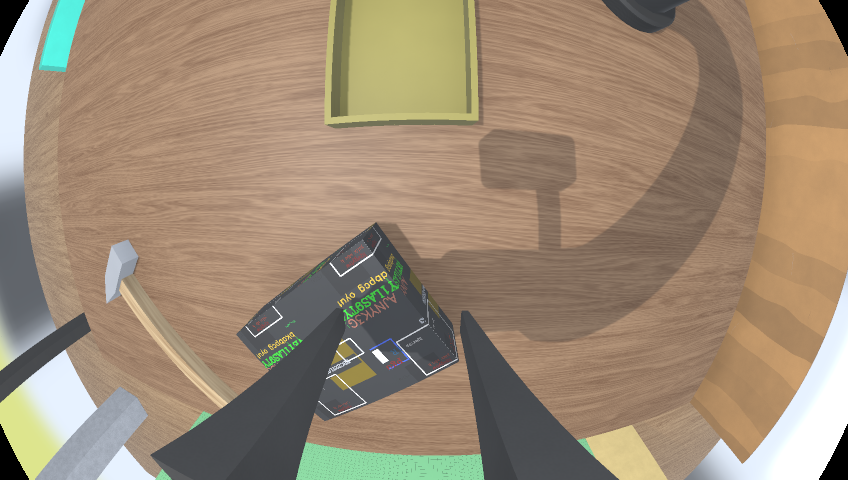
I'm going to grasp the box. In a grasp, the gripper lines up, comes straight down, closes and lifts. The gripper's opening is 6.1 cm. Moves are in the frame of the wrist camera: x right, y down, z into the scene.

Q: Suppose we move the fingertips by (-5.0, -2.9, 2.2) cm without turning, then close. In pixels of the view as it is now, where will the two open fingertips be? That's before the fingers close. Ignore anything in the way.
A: (278, 258) and (370, 261)

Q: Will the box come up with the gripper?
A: No.

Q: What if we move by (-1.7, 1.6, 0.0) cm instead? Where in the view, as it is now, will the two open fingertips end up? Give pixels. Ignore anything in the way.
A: (317, 343) and (428, 349)

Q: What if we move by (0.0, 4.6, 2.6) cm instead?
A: (359, 373) and (453, 376)

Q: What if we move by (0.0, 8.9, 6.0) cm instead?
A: (371, 401) and (447, 403)

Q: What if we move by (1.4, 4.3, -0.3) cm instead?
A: (373, 394) and (484, 393)
